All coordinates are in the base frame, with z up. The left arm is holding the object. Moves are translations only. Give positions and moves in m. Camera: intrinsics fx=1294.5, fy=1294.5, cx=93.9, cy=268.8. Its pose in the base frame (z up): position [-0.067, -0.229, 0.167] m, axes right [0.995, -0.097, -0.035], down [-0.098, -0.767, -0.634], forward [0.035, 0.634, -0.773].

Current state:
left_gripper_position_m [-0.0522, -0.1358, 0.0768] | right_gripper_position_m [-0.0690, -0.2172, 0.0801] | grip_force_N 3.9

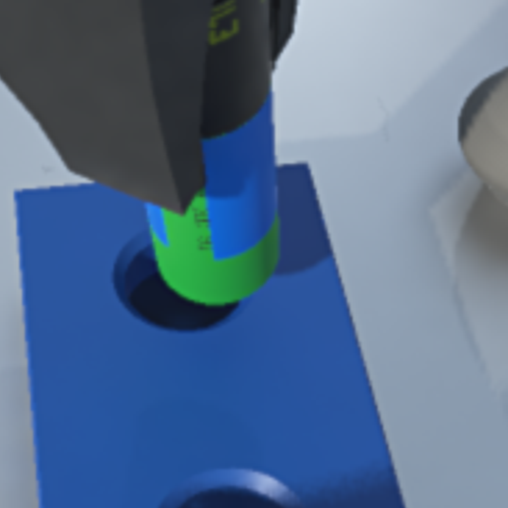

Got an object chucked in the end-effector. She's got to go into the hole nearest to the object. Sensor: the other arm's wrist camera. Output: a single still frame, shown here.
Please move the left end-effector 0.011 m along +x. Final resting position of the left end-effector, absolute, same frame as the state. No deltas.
[-0.0412, -0.1358, 0.0768]
